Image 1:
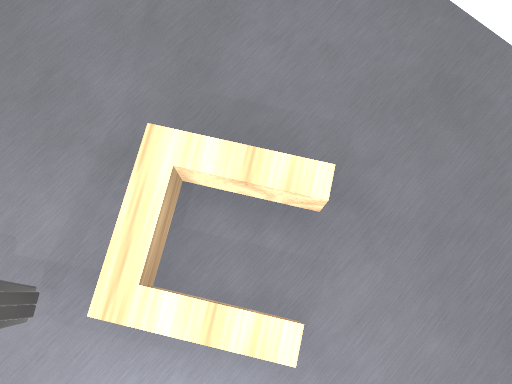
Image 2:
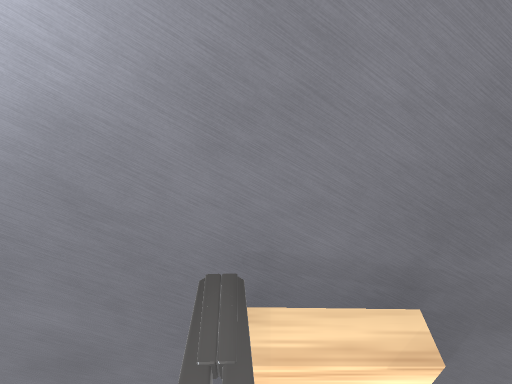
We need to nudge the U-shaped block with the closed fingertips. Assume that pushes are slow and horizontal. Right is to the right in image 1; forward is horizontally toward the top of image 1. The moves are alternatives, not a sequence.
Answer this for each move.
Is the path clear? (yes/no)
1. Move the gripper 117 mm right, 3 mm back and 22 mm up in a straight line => no
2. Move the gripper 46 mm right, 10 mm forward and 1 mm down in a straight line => no
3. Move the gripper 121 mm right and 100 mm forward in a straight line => no
